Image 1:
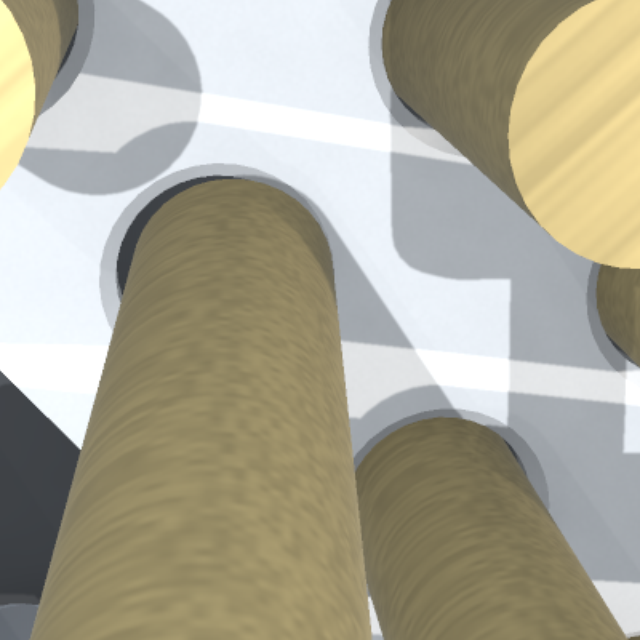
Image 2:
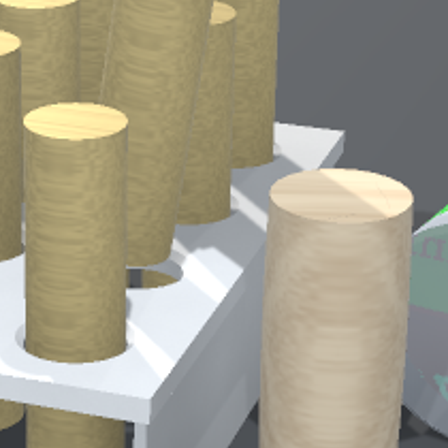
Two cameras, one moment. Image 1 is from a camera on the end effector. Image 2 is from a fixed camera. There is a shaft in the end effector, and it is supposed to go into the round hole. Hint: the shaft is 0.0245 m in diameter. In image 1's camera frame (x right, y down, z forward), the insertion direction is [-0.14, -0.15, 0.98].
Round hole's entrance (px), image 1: (218, 277)
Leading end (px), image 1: (233, 274)
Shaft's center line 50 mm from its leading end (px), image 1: (214, 507)
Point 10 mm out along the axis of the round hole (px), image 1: (222, 303)
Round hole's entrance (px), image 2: (134, 265)
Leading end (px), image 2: (124, 245)
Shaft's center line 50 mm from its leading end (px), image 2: (153, 67)
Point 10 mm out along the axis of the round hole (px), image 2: (135, 230)
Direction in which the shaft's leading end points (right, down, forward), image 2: [-0.14, 0.90, 0.42]
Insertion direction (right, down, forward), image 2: [0.00, 0.92, 0.39]
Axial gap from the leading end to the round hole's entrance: 5.8 mm
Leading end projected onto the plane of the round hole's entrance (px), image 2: (124, 265)
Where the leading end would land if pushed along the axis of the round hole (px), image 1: (230, 260)
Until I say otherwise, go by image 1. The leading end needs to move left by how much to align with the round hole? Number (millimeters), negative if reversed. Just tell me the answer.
1.9
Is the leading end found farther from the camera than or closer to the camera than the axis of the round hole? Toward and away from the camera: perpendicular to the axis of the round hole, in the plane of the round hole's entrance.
Closer
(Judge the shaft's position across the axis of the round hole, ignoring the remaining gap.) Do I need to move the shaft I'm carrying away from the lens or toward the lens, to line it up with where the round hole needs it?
I need to move it away from the lens.
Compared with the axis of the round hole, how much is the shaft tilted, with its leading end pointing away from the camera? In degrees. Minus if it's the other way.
-5
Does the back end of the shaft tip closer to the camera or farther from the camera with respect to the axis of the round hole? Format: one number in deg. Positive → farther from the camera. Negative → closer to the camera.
5
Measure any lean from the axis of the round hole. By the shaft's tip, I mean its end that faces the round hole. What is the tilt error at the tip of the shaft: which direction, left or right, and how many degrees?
Right, 6°
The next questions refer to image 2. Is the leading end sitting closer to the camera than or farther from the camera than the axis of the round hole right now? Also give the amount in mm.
Farther, 0.2 mm
